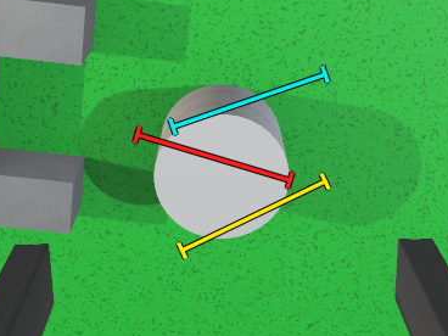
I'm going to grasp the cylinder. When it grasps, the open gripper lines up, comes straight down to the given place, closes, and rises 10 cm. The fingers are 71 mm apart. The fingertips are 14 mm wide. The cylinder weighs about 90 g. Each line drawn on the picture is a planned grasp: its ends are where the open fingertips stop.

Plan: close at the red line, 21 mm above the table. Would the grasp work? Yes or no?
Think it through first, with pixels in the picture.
Open fingertips: (137, 134) and (289, 180)
Way in: clear.
The fingers overlap it by 20 mm from their tips.
Width at the pads: 55 mm
Once gripped, the pads press on it head-on.
Weight: about 90 g
Center of mass: (221, 158), 1 mm horizontally from the middle of where it's gripped
The pads can hold that.
Answer: Yes
